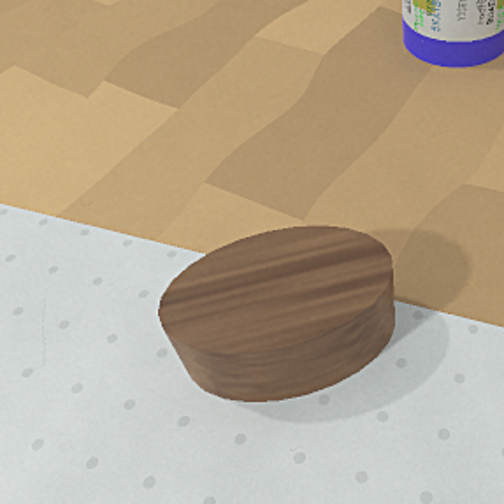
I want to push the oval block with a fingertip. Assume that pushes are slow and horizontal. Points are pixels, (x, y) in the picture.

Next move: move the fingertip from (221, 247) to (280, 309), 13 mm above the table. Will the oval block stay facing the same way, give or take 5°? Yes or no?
Yes
